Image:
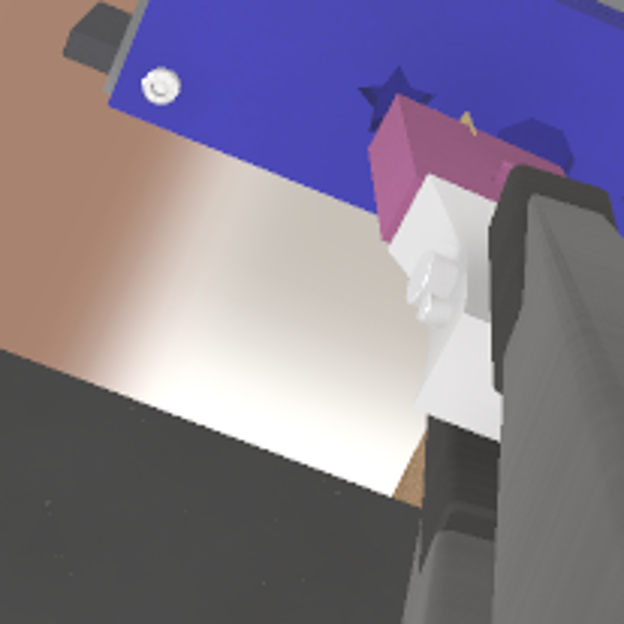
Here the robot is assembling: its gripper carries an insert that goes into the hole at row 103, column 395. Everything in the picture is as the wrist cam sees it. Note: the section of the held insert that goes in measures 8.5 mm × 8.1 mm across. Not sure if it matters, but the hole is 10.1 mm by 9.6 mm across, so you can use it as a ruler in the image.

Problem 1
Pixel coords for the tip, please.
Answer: [461, 143]
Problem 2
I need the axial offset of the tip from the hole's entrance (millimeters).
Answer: 4.3 mm
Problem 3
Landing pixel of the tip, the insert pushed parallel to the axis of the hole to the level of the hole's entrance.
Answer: [462, 131]
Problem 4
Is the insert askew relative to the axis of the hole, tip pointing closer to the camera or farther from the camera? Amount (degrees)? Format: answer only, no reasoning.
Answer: Farther, 2°
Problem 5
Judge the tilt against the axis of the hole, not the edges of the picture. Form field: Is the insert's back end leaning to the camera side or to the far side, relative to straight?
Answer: The back end leans 2° to the camera side.
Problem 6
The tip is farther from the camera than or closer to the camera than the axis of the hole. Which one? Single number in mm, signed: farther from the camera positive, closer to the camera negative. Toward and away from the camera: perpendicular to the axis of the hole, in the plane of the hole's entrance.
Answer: 2.0
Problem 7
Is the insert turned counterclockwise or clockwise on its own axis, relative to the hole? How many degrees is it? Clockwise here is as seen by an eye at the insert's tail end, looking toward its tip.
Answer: Clockwise, 4°
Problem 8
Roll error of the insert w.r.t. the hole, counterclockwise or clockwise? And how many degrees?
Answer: Clockwise, 4°
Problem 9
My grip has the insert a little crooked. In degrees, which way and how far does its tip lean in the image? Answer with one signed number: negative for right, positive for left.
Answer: 9°
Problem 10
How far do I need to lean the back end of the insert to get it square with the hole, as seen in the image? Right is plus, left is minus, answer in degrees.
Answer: -9°
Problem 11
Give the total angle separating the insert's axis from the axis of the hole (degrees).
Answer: 9°
